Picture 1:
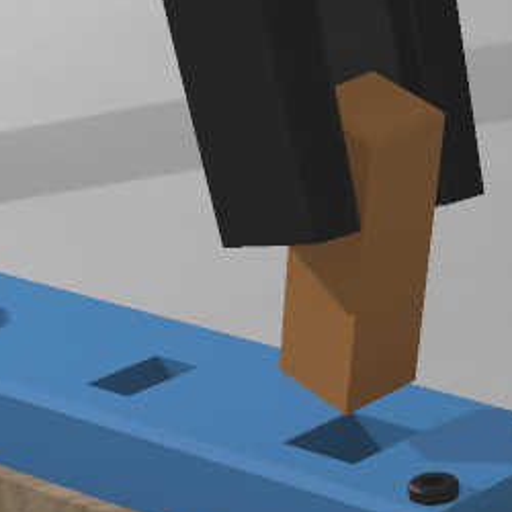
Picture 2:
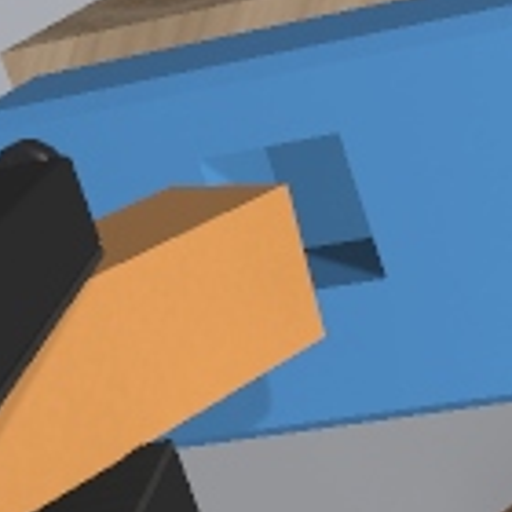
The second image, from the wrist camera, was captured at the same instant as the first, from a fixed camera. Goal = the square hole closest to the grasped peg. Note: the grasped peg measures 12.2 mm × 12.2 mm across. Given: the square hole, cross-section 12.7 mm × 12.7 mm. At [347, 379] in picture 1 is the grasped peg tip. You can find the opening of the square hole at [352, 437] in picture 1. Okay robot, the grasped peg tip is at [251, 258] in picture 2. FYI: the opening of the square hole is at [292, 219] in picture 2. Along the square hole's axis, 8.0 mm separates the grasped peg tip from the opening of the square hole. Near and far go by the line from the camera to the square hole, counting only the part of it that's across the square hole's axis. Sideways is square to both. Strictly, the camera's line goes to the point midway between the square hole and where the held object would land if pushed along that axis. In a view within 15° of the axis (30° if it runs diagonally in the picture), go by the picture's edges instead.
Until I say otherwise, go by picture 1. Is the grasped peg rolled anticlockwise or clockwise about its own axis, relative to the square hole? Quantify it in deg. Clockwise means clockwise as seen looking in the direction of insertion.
Clockwise, 3 deg
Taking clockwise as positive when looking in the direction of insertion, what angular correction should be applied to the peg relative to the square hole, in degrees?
-3°
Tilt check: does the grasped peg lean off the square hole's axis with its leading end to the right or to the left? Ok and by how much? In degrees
Left, 8 deg
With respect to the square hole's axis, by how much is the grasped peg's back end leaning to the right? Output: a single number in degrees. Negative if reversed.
8
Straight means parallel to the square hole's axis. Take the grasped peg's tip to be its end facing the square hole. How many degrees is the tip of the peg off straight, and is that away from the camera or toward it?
15°, away from the camera
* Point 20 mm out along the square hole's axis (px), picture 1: [339, 289]
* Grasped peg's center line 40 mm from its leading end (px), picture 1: [372, 103]
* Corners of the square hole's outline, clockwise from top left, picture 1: [282, 442], [350, 411], [422, 431], [353, 464]
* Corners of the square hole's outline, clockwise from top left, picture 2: [197, 159], [338, 132], [386, 278], [248, 301]
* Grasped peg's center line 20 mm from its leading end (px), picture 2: [54, 360]
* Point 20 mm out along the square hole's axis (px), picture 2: [182, 324]
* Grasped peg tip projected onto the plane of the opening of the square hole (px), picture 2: [292, 219]
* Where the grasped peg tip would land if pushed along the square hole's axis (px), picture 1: [352, 437]
